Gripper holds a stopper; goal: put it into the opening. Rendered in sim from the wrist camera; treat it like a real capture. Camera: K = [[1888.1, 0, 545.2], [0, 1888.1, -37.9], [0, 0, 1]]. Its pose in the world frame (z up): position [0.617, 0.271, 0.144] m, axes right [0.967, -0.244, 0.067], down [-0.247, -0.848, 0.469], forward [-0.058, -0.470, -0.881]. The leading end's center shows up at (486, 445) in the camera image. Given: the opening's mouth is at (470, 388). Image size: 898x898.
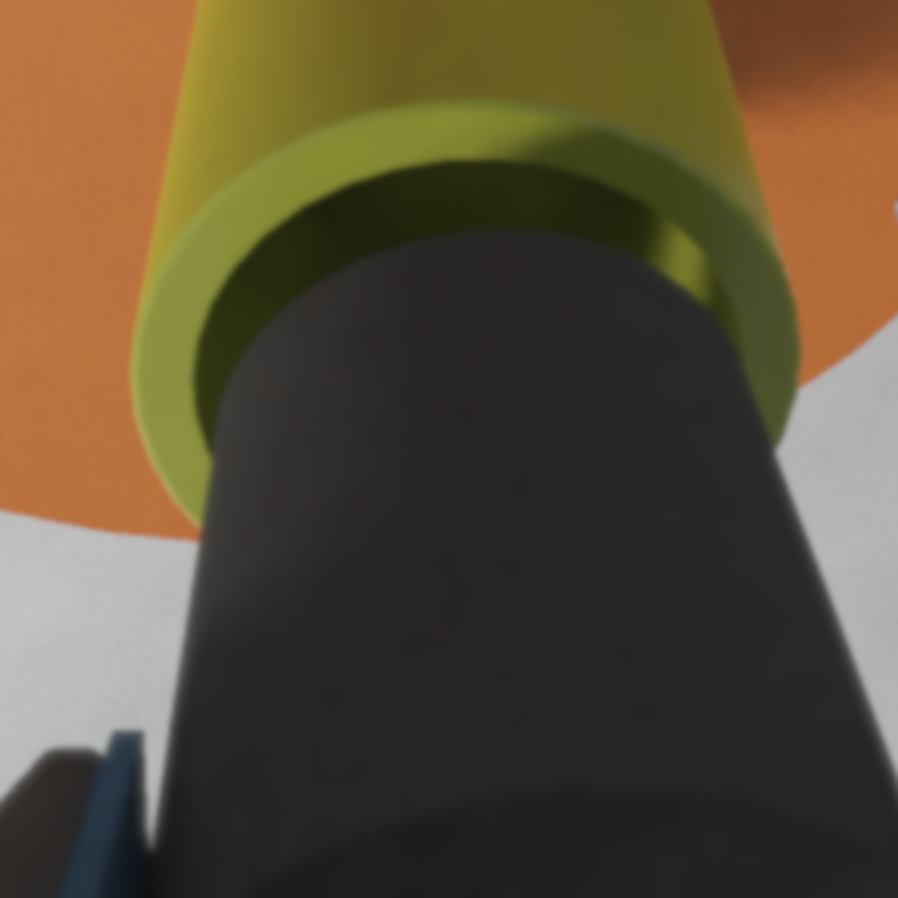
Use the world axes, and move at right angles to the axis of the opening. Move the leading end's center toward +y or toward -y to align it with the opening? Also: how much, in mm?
-y, 1.9 mm
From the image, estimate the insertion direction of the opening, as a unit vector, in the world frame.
[0.00, 0.00, -1.00]
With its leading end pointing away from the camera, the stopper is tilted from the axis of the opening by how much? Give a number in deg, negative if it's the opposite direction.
-2
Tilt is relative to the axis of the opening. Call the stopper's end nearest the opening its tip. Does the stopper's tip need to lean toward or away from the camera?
It needs to lean away from the camera.
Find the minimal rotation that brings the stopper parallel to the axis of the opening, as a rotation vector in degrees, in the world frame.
[-2, -2, 0]
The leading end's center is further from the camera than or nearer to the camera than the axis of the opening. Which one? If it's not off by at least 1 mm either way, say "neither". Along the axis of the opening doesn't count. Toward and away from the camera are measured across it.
Nearer
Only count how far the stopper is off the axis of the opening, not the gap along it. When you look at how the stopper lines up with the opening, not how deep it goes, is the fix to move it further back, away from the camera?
Yes
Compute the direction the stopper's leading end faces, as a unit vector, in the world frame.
[-0.03, 0.04, -1.00]
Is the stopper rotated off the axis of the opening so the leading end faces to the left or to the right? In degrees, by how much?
Left, 2°
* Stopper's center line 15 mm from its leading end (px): (510, 669)
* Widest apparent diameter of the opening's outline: 551 px
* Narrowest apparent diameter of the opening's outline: 427 px
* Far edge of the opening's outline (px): (481, 587)
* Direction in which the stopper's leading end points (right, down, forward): [-0.10, -0.49, 0.86]
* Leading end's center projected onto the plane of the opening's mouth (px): (481, 358)
